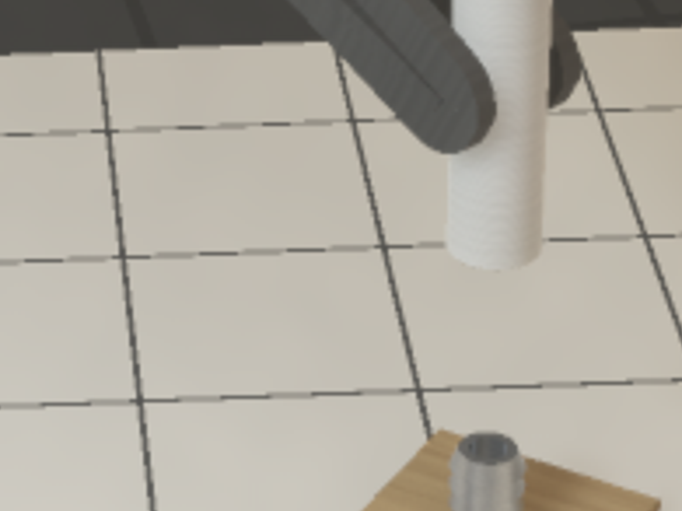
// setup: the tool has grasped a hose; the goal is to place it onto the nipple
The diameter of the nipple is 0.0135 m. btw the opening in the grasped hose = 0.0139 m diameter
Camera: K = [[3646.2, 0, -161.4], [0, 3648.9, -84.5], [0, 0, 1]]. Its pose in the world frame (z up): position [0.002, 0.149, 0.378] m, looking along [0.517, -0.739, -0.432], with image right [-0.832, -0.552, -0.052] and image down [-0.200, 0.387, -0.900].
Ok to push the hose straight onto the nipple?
Yes. It's lined up and straight, so guide it straight on.
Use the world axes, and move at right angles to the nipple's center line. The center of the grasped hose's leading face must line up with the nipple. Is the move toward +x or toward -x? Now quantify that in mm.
-x, 0.1 mm
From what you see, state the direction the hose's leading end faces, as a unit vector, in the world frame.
[0.01, 0.00, -1.00]
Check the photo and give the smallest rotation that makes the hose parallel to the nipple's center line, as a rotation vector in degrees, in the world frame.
[0, 0, 0]
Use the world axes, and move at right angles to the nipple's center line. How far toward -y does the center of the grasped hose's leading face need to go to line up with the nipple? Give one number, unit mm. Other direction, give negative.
0.0
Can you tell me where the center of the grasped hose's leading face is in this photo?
(493, 246)
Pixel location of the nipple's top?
(488, 448)
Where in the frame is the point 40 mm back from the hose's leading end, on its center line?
(500, 42)
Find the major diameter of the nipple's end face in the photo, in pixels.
60 px
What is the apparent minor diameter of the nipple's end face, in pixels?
33 px
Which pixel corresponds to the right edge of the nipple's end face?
(518, 449)
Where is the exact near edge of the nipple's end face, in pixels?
(487, 464)
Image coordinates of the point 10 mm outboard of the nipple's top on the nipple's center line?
(489, 400)
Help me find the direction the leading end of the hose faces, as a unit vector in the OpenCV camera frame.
[0.05, 0.90, 0.44]
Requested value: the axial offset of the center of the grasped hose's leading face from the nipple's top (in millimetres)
41.5 mm
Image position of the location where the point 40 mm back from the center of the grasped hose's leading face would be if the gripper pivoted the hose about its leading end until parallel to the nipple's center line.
(499, 41)
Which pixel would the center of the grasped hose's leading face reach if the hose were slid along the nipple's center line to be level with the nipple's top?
(487, 447)
